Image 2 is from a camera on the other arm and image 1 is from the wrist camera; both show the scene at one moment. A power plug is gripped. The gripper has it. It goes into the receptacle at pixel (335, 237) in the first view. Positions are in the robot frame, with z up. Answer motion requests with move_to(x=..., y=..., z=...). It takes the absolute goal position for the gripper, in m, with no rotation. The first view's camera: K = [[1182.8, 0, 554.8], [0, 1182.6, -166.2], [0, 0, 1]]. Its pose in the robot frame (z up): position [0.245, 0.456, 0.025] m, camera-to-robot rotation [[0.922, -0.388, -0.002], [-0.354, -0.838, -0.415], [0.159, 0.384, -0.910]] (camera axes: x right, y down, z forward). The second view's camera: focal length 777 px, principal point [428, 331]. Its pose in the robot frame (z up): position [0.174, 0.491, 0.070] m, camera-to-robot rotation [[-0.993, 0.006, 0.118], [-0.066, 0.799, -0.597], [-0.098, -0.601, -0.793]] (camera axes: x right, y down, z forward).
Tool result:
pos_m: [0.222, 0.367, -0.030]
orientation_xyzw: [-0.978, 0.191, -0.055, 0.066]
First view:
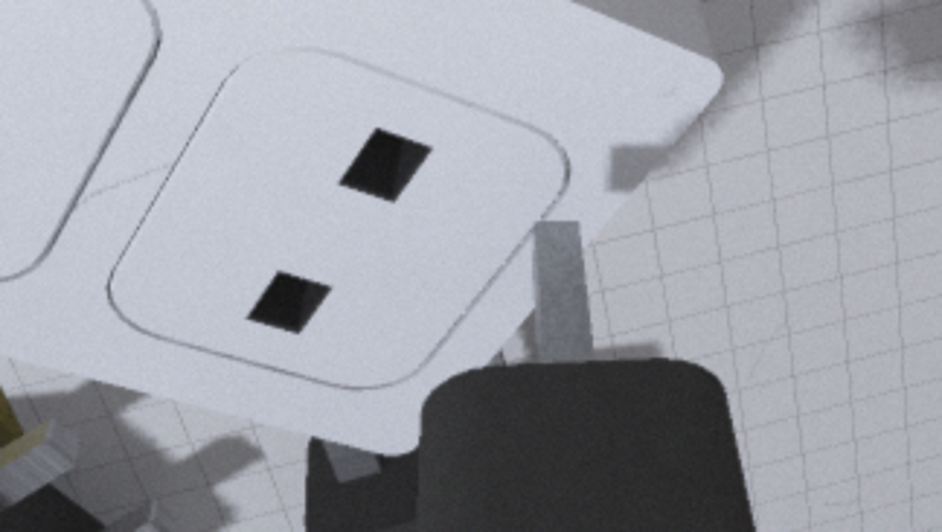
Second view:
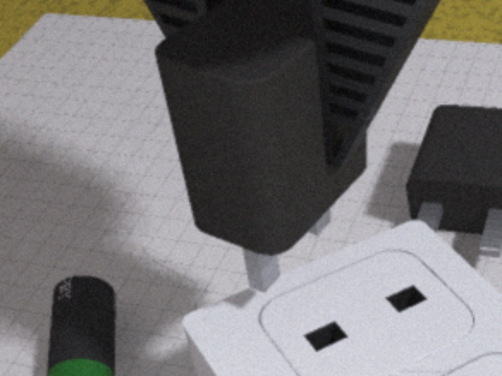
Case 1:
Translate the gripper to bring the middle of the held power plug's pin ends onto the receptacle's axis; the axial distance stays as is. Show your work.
Now at [0.222, 0.367, -0.030]
Move by [-0.018, 0.010, -0.001]
x: 0.222 - 0.018 = 0.204
y: 0.367 + 0.010 = 0.377
z: -0.030 - 0.001 = -0.031
So: move_to(x=0.204, y=0.377, z=-0.031)
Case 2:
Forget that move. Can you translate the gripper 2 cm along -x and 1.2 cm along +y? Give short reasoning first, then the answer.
Now at [0.222, 0.367, -0.030]
Move by [-0.020, 0.012, 0.000]
x: 0.222 - 0.020 = 0.202
y: 0.367 + 0.012 = 0.379
z: -0.030 + 0.000 = -0.030
So: move_to(x=0.202, y=0.379, z=-0.030)
